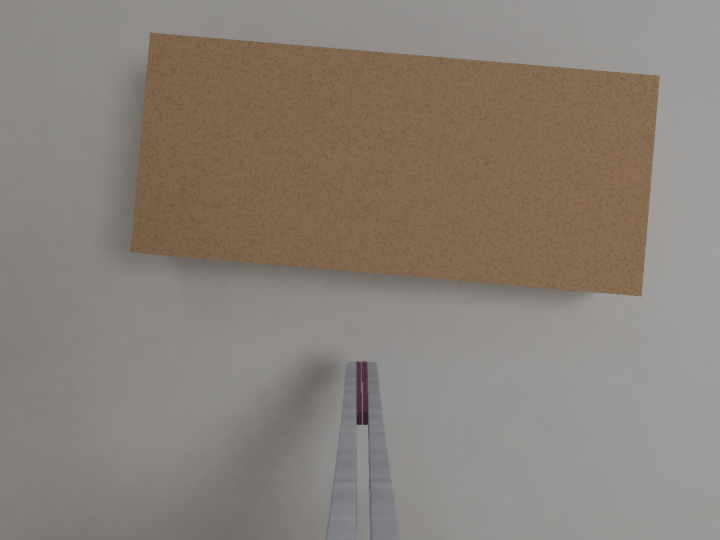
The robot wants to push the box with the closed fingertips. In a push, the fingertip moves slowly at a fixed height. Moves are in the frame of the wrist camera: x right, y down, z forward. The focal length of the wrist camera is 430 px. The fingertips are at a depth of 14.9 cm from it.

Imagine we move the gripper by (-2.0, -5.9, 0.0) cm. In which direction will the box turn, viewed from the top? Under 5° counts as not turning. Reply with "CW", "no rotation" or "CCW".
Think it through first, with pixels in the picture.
The push goes from (361, 368) to (303, 199).
In the picture, it goes mostly up.
The center of mass is at (392, 173). Projected to the push's height, it's at (393, 168).
The push's line passes left of the center of mass.
Pushing up, left of the center of mass, turns it clockwise.
Answer: CW

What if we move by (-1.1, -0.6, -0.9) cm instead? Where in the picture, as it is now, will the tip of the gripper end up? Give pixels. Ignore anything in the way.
(326, 356)

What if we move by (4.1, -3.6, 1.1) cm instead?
(473, 264)

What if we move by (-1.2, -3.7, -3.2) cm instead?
(317, 259)
